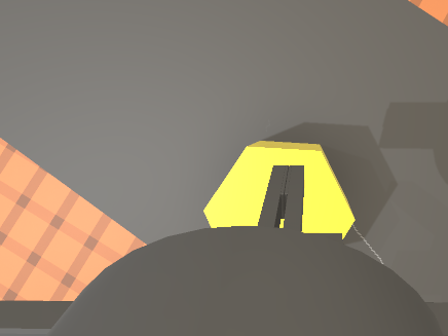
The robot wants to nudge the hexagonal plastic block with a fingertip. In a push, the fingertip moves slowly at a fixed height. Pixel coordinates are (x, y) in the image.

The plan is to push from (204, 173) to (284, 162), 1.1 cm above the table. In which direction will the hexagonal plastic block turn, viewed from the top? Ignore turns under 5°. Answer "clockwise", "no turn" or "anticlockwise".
clockwise
